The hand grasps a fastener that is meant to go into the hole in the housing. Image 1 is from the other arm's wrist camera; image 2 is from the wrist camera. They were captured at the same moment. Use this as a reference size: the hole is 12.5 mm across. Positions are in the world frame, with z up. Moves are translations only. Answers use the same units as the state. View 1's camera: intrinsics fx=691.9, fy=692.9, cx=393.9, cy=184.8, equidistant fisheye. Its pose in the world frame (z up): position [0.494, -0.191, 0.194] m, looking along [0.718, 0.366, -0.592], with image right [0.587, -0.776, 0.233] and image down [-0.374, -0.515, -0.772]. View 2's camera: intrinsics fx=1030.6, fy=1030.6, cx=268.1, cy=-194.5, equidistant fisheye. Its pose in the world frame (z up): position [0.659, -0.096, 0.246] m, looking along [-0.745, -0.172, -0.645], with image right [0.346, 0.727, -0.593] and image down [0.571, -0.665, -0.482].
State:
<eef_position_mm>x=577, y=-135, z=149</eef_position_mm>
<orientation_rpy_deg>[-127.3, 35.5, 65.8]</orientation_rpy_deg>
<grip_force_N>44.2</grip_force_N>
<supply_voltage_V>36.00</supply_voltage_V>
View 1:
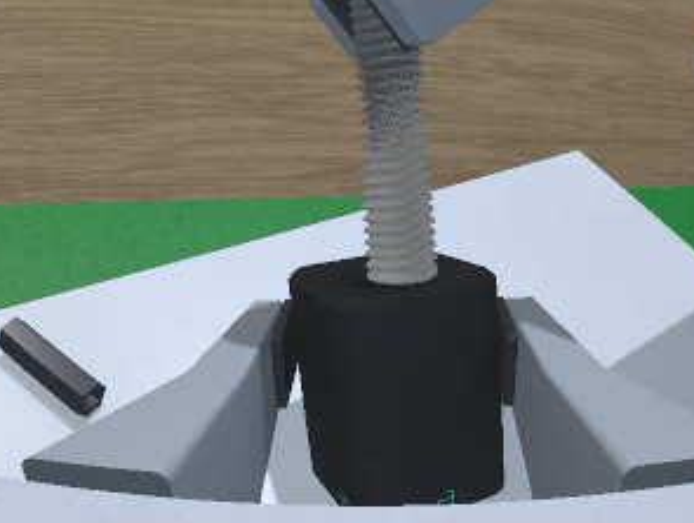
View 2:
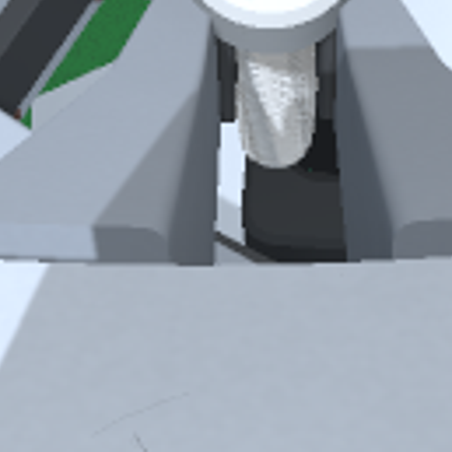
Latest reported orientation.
[-127.3, 35.5, 65.8]

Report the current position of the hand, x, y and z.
x=577, y=-135, z=149
